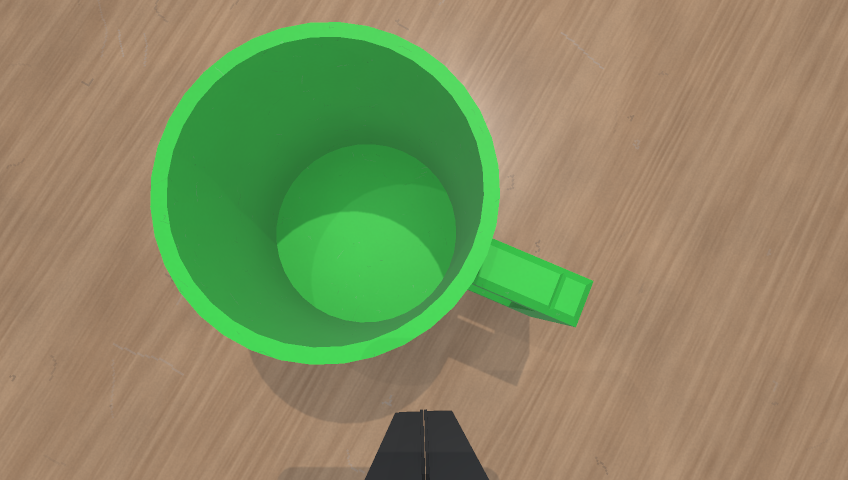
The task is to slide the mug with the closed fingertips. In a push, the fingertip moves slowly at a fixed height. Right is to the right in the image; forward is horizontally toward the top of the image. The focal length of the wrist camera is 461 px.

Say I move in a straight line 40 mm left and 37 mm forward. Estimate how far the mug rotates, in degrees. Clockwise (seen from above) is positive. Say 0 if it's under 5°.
26
